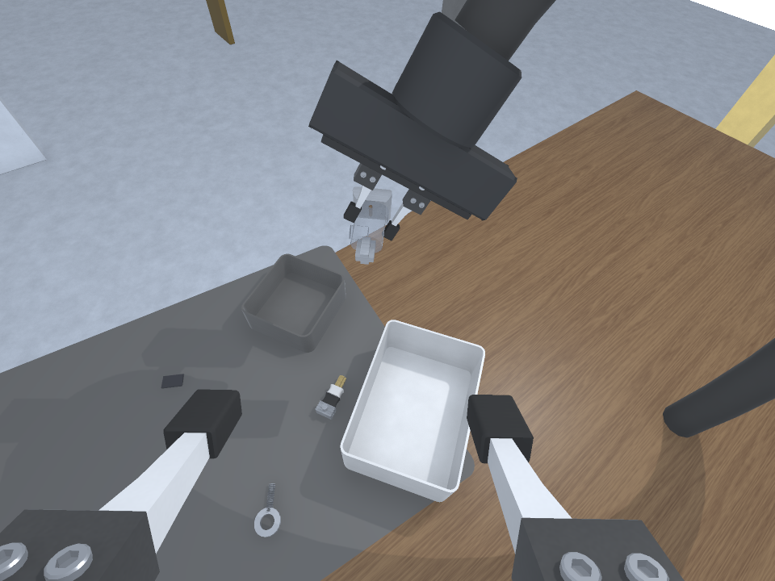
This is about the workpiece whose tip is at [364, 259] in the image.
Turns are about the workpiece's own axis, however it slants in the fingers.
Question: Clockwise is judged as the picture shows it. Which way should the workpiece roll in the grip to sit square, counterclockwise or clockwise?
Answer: Clockwise
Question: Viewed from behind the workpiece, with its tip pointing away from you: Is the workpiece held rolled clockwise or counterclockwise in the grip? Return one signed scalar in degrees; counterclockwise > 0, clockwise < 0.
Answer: -26
